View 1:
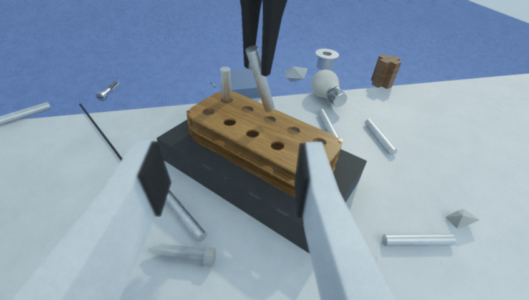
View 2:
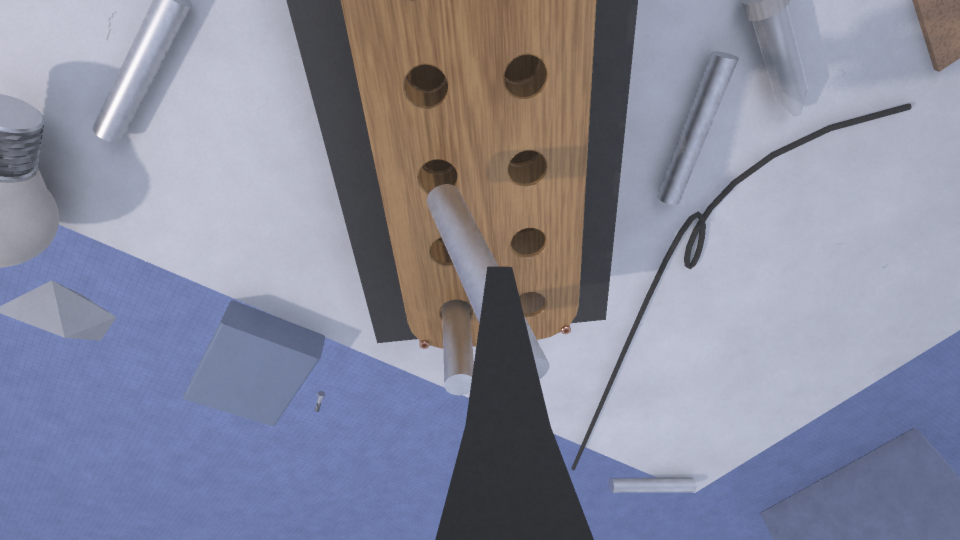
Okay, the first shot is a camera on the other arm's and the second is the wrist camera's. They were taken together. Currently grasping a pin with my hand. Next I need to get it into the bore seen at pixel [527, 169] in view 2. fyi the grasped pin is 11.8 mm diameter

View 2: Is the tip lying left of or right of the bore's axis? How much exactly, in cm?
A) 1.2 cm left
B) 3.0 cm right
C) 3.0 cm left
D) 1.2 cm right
C
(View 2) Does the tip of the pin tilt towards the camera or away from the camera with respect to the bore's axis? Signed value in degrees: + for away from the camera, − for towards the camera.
-12
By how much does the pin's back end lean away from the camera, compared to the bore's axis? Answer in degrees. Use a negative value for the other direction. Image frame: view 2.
12
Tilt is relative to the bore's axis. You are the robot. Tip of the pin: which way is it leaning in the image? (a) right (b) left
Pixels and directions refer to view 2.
b
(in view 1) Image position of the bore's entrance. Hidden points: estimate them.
(252, 133)
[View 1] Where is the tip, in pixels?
(269, 108)
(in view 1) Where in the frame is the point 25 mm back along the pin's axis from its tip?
(264, 90)
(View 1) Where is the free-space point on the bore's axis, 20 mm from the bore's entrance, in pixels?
(252, 117)
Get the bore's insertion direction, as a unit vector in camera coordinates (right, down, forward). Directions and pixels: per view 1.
[-0.06, 0.73, 0.68]
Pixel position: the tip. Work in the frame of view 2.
(443, 198)
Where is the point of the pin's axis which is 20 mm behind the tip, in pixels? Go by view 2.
(461, 236)
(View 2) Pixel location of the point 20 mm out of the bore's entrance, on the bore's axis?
(536, 196)
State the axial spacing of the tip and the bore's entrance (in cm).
1.6
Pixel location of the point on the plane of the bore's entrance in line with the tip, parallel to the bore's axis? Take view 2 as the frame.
(442, 177)
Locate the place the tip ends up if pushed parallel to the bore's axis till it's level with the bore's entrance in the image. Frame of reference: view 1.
(268, 120)
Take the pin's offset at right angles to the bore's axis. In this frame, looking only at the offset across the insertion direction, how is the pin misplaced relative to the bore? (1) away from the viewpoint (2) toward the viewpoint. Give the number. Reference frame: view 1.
1
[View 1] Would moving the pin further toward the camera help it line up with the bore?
Yes
